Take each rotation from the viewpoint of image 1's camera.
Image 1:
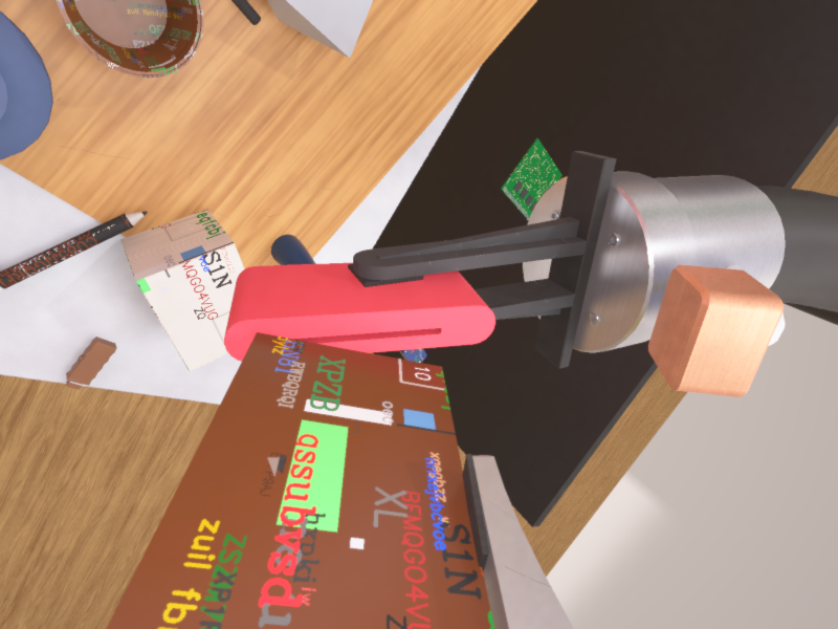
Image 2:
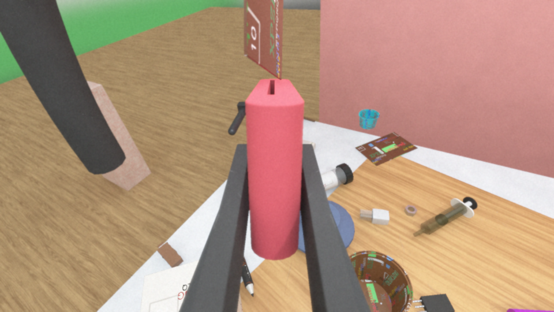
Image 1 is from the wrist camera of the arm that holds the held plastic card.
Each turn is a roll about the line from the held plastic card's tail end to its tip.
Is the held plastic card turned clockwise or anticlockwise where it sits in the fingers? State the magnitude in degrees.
12° clockwise
